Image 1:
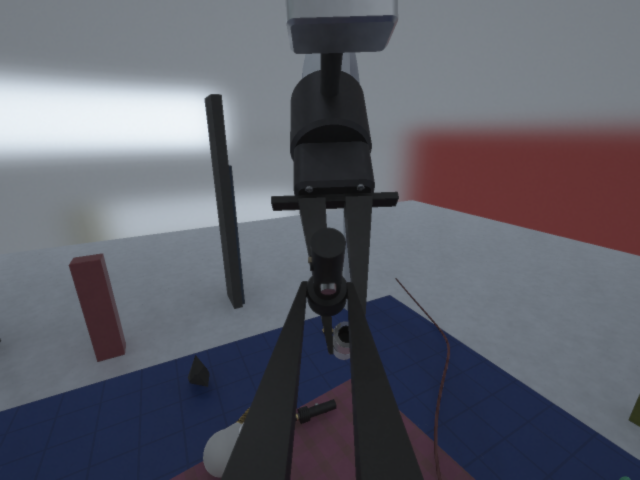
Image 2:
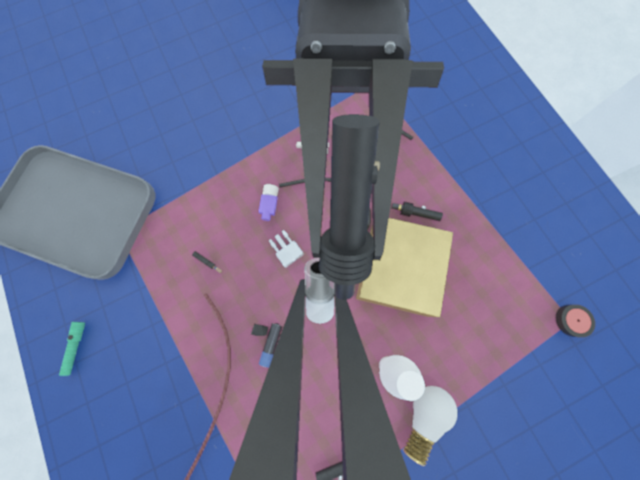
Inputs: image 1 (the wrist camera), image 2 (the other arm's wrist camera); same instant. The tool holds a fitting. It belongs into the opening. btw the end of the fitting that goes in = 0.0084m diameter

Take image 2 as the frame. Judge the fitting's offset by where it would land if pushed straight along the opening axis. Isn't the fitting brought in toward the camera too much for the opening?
Yes
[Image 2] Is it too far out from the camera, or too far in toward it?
Too far in toward the camera, 14.0 mm.
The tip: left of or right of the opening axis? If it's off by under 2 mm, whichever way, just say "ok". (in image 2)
right
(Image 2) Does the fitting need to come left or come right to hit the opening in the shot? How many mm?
Left, 10.1 mm
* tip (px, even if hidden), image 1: [326, 307]
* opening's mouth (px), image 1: [346, 334]
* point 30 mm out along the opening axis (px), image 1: [351, 314]
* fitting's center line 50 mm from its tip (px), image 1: [327, 262]
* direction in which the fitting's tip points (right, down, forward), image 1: [0.01, 0.53, 0.85]
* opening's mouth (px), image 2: [319, 267]
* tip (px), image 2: [343, 292]
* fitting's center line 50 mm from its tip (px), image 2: [351, 174]
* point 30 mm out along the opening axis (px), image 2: [319, 207]
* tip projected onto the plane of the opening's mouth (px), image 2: [343, 292]
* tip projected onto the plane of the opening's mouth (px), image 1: [326, 307]
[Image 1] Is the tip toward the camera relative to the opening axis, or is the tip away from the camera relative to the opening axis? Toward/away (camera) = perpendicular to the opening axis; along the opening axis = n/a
away
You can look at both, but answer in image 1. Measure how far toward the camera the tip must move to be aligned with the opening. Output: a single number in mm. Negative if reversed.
12.6
